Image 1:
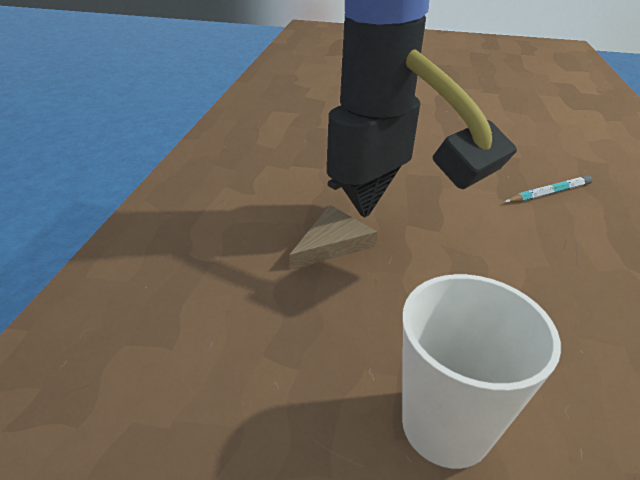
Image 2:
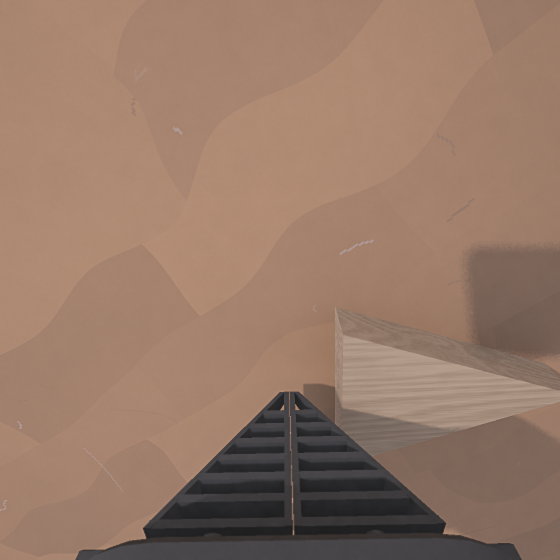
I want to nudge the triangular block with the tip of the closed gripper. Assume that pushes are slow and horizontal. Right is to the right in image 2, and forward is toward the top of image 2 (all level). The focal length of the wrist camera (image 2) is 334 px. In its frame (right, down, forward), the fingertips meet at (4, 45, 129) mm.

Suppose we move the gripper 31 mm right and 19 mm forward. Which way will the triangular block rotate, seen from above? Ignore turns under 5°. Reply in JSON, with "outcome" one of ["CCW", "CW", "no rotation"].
{"outcome": "CW"}

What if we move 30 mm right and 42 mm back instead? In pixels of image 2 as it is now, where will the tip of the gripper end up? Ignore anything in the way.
(357, 468)

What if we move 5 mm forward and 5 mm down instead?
(289, 376)

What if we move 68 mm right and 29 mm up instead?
(511, 466)

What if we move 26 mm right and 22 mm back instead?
(351, 437)
